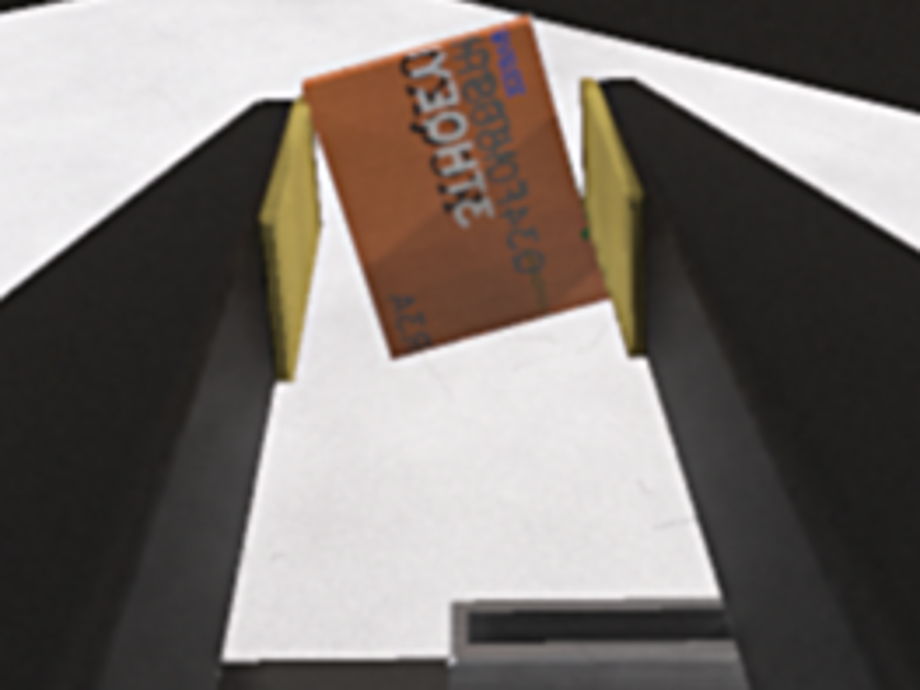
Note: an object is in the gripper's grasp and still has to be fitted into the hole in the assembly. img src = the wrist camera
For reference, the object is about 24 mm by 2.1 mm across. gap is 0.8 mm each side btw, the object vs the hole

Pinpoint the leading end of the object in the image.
(500, 326)
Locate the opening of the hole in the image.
(609, 625)
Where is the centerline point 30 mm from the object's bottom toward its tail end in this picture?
(421, 67)
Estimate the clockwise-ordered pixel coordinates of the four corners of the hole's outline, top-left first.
(467, 610), (745, 607), (756, 640), (467, 644)
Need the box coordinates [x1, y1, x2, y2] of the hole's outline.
[467, 607, 756, 644]
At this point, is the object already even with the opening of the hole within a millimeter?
No
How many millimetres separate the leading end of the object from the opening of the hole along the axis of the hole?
16.7 mm
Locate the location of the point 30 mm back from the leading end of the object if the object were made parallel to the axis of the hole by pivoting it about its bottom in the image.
(503, 54)
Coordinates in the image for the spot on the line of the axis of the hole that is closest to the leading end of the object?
(614, 459)
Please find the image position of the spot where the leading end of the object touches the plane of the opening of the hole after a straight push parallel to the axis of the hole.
(499, 467)
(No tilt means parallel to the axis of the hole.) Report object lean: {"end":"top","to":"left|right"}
{"end":"top","to":"left"}
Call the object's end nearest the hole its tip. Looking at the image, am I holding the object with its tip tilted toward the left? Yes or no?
No
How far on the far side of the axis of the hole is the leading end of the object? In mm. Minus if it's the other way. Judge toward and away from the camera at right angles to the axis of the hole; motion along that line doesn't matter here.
20.3
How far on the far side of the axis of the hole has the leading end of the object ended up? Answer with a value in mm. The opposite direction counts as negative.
20.3
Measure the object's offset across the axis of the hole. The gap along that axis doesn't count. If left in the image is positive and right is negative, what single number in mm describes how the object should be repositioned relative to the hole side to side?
-11.1 mm
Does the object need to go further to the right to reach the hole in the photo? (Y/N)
Y
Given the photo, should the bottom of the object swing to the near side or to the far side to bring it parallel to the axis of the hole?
Near side
